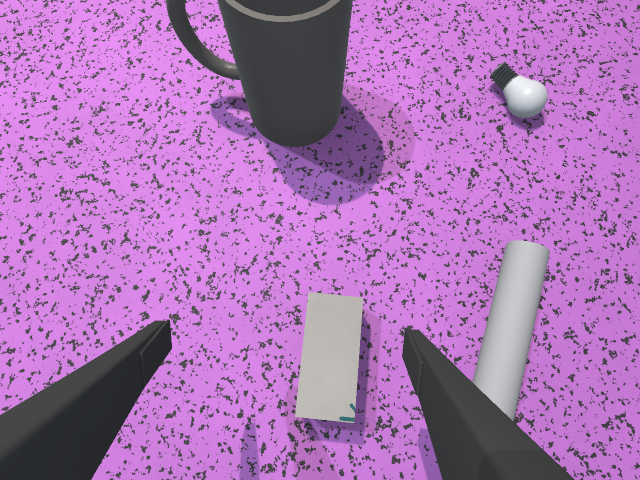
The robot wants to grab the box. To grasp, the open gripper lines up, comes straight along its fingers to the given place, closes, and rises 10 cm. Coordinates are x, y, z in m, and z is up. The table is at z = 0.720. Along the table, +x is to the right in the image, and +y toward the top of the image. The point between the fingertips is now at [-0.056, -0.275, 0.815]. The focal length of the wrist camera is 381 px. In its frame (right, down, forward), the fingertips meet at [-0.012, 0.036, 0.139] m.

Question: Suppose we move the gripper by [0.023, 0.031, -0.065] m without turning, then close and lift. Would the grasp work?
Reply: No

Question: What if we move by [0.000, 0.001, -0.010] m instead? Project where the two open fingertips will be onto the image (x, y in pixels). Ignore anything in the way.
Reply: [180, 332] and [397, 340]

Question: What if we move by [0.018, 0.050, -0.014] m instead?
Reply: [236, 215] and [431, 222]

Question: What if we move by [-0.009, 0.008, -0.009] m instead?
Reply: [158, 313] and [373, 321]
